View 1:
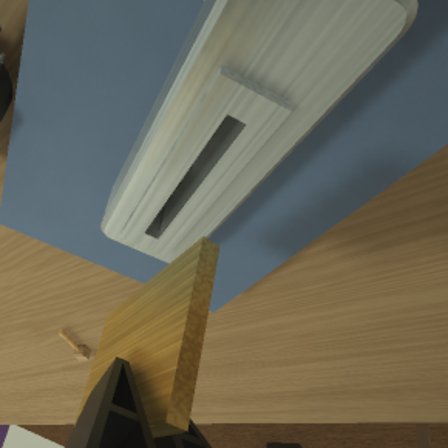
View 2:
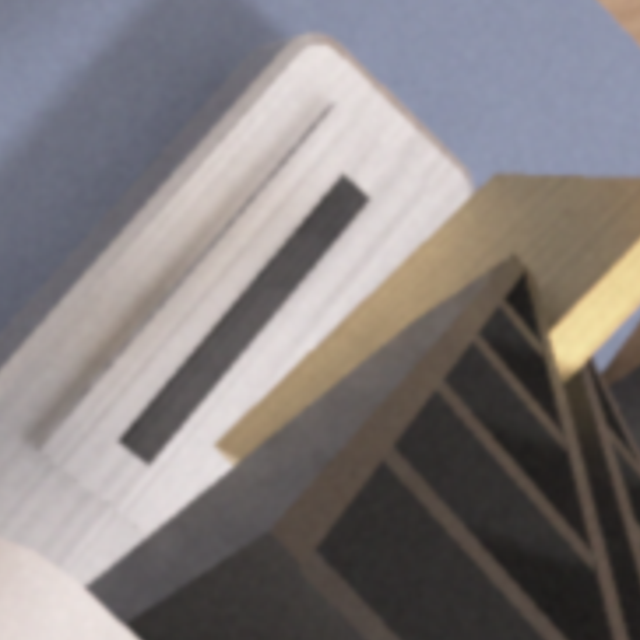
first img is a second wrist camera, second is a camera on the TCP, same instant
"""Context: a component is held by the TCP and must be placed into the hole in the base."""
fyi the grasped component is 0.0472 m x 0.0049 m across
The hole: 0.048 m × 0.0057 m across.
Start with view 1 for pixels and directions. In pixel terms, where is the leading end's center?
(153, 286)
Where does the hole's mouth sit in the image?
(186, 188)
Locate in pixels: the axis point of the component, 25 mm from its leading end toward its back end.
(133, 364)
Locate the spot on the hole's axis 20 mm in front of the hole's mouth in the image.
(176, 238)
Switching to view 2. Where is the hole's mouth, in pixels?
(248, 315)
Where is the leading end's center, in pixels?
(371, 318)
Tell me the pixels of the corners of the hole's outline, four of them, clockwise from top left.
(343, 172), (371, 198), (149, 467), (116, 441)
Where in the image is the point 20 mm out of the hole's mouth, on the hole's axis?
(295, 327)
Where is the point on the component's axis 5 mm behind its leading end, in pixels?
(387, 322)
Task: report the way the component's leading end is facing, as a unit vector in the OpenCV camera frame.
[-0.48, -0.06, 0.87]
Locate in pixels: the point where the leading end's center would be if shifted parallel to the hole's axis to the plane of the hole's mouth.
(279, 299)
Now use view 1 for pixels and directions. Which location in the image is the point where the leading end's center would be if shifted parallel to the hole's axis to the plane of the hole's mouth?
(173, 196)
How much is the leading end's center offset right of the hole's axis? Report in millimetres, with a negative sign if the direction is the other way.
-3.3
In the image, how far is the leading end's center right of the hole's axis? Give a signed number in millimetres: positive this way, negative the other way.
-3.3
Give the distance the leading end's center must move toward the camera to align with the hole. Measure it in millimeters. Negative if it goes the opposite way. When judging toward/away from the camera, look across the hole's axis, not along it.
3.6
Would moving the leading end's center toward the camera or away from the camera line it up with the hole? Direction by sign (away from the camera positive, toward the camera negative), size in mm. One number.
-3.6
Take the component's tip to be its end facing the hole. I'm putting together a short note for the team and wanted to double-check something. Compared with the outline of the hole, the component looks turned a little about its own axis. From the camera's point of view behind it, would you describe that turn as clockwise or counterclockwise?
Clockwise
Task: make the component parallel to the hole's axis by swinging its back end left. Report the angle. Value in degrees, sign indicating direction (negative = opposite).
-1.4
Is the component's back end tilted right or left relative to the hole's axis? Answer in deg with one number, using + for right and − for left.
-1.4
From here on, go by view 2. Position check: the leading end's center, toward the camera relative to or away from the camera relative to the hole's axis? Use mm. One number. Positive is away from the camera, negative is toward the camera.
3.7
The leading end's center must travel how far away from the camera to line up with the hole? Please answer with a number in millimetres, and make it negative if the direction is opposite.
-3.7
